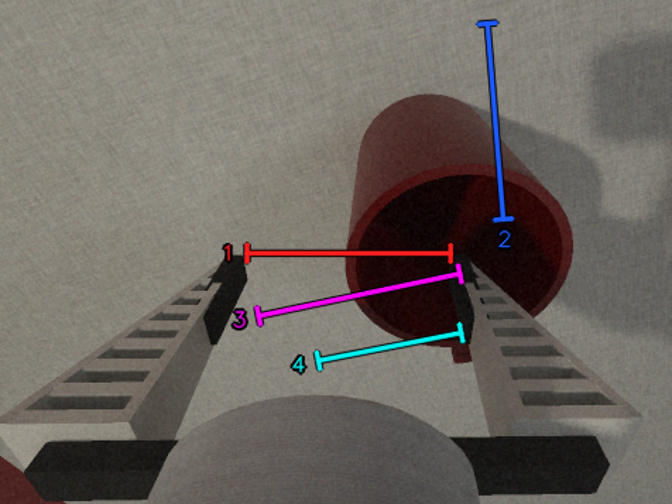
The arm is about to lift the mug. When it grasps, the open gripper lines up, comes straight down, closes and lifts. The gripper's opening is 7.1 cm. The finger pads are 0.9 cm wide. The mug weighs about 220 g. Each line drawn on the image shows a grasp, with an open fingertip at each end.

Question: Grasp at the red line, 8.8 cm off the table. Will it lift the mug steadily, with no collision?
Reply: Yes
